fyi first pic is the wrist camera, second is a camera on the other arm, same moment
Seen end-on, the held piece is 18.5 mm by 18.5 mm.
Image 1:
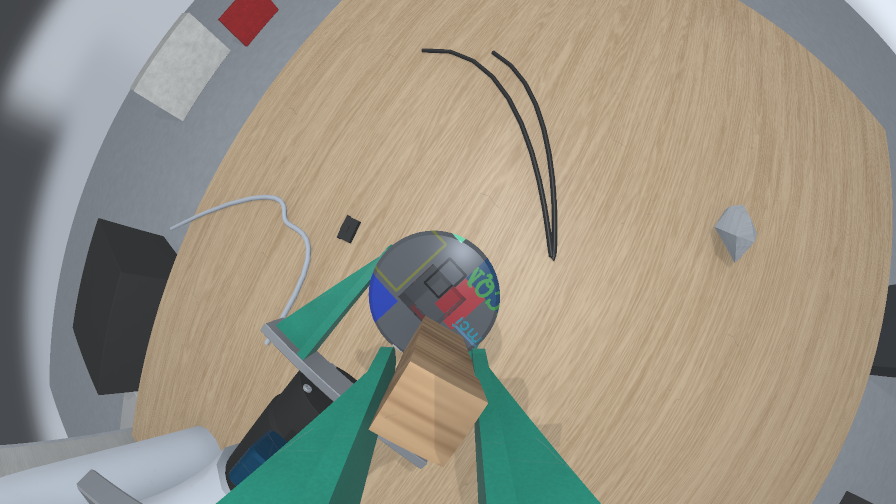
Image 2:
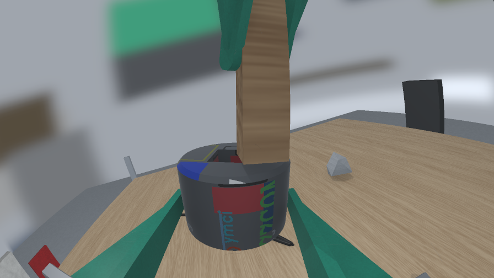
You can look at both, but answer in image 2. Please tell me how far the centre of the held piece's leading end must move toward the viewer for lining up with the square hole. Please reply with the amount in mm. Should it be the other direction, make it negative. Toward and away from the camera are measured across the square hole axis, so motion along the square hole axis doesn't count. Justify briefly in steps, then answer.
Leading end at [260, 157], square hole at [232, 155]
Gap along the axis ≈ 3.6 mm
Pushed straight in, it lands at [260, 165]
Its miss has a component of 10.1 px toward the viewer
Scale that way ≈ 0.69 px/mm
Offset = 10.1 / 0.69 = 14.6 mm
Final answer: -14.6

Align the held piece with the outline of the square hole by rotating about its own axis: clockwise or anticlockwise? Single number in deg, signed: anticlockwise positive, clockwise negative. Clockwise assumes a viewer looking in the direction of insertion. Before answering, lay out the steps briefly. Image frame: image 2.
Across its leading end, its midline runs from [239, 158] to [280, 156]
Matched to the square hole, that would run from [239, 157] to [282, 157]
So it's rolled about 17° anticlockwise
Final answer: -17

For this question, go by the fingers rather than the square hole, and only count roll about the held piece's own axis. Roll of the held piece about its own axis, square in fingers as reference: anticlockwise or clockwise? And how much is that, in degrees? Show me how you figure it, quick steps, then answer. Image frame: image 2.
Across its leading end, its midline runs from [239, 158] to [280, 156]
Square in the fingers, that would run from [244, 161] to [274, 153]
So it's rolled about 30° clockwise
Final answer: Clockwise, 30 degrees

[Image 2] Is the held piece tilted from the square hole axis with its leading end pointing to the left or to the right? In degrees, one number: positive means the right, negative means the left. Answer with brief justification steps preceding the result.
Leading end at [260, 157]
50 mm back along its center line: [259, 42]
If it were straight, that would be at [259, 40]
The difference has a component of 0.8 px to the right
At about 2.36 px/mm, that's 0.8 / 2.36 = 0.3 mm
Its rear end leans asin(0.3 / 50) = 0° that way
Final answer: 0

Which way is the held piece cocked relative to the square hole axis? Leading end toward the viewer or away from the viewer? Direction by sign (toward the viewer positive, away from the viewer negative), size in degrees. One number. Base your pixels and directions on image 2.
+4
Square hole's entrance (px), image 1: [431, 298]
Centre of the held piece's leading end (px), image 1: [433, 344]
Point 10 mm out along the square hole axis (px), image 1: [430, 301]
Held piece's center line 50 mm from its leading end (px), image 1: [430, 380]
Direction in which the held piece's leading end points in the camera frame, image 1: [-0.03, 0.07, 1.00]
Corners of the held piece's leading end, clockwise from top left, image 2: [236, 153], [274, 151], [289, 161], [243, 164]
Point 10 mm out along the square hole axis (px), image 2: [231, 136]
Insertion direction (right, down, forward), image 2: [0.02, 0.98, 0.22]
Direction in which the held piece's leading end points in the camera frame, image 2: [0.01, 0.99, 0.15]
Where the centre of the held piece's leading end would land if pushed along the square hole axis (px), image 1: [433, 342]

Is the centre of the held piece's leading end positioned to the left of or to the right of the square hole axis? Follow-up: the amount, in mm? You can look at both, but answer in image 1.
Right, 0.6 mm
